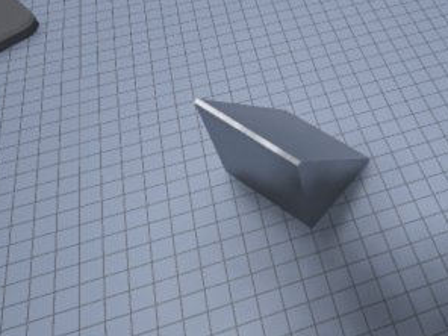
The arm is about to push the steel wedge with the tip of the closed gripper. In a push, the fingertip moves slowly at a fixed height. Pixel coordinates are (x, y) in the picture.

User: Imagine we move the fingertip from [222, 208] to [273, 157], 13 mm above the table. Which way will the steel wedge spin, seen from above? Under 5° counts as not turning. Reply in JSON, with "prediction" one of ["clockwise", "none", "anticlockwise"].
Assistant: {"prediction": "clockwise"}
